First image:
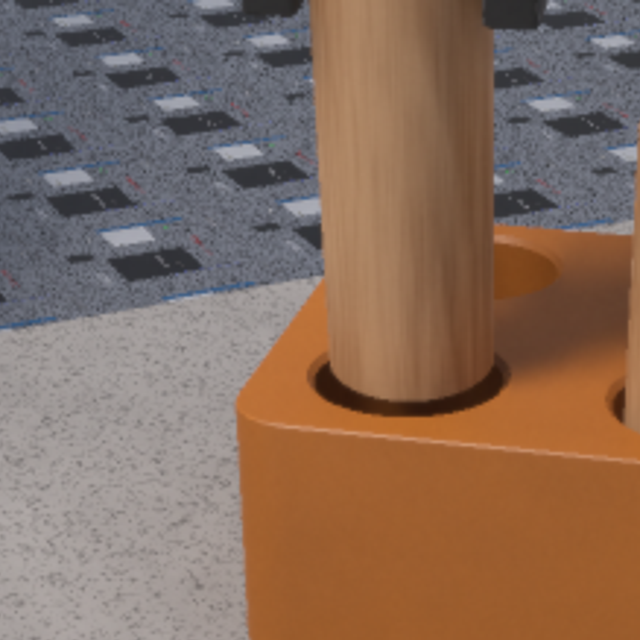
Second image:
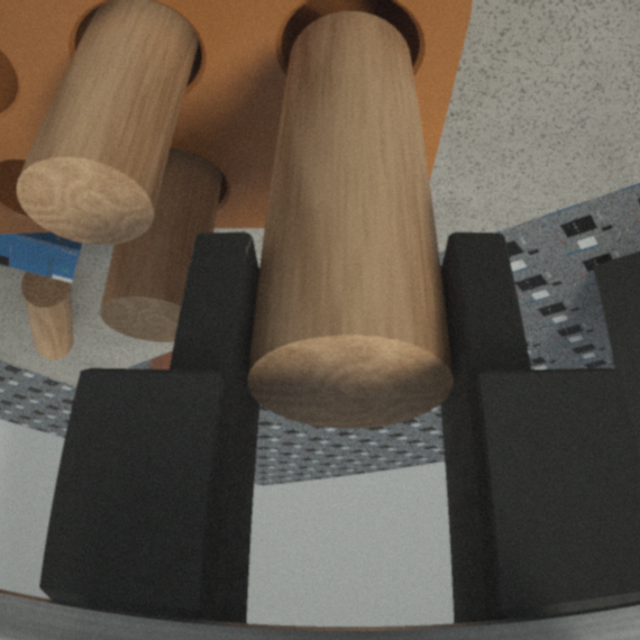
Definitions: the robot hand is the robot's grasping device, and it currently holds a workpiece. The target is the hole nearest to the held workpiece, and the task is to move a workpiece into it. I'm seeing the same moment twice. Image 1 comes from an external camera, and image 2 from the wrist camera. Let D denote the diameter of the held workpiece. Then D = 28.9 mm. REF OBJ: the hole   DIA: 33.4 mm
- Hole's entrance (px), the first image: [408, 373]
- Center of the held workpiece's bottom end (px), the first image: [411, 356]
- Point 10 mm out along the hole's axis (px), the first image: [408, 319]
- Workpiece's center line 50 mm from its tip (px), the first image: [403, 85]
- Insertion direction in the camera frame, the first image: [0.00, 0.84, 0.54]
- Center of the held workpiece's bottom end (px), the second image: [350, 64]
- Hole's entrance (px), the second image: [350, 50]
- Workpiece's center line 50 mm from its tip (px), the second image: [350, 209]
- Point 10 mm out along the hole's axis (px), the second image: [350, 76]
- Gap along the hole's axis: 2.1 mm
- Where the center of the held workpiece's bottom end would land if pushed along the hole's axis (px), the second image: [350, 58]
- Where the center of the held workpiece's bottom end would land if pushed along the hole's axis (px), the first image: [412, 367]

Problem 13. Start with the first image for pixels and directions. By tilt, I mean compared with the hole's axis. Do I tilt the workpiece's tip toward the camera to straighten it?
Yes.

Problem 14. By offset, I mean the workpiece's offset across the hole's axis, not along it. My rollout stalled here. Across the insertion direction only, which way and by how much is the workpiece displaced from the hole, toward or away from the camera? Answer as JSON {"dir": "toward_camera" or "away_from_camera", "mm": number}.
{"dir": "away_from_camera", "mm": 2.6}

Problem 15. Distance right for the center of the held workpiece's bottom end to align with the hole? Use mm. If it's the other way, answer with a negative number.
-0.6

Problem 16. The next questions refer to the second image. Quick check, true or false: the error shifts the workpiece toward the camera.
False

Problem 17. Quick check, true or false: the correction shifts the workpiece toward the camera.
True
